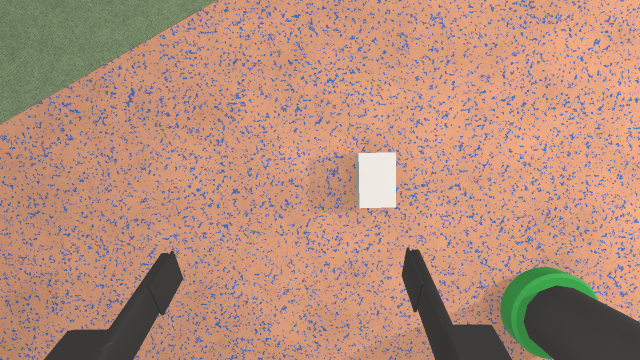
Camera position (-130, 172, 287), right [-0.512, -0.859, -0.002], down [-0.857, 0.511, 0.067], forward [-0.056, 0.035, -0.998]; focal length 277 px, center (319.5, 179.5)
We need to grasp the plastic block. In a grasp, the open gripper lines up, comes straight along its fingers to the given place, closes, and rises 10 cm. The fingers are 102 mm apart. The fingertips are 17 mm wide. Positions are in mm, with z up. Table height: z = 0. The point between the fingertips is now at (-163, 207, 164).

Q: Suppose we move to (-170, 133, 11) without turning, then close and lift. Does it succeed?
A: Yes.

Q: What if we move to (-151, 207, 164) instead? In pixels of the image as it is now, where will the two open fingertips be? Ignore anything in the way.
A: (163, 241) and (389, 238)

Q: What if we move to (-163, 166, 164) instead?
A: (256, 218) and (483, 215)
